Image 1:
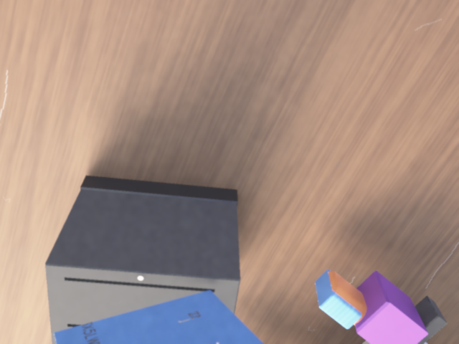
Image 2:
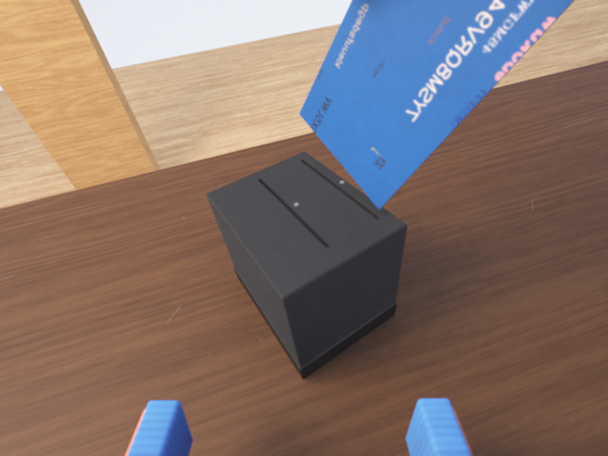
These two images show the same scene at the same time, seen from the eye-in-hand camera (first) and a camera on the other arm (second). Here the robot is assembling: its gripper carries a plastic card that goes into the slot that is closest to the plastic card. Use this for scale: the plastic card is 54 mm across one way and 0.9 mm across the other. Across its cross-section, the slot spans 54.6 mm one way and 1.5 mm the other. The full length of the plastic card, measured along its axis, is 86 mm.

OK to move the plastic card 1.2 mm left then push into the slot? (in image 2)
No. Swing the plastic card's back end 29° left and 8° to the far side, pivoting on its tip. Twist it 6° clockwise, as seen from its back end. Then make that move, and push it straight in.
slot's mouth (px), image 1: (140, 284)
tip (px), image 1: (137, 310)
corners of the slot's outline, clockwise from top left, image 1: (66, 277), (212, 289), (212, 292), (66, 280)
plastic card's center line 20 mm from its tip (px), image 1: (154, 339)
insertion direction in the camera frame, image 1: [-0.01, -0.49, 0.87]
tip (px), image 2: (337, 159)
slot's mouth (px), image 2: (335, 185)
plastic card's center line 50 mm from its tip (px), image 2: (416, 36)
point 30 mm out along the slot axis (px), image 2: (332, 120)
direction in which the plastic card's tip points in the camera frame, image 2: [-0.39, 0.56, 0.73]
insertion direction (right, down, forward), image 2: [0.10, 0.72, 0.69]
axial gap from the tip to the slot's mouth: 13.5 mm
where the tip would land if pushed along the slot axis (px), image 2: (338, 185)
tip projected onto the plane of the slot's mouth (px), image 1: (142, 283)

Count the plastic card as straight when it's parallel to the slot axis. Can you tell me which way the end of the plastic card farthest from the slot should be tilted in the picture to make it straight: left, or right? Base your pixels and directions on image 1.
Left
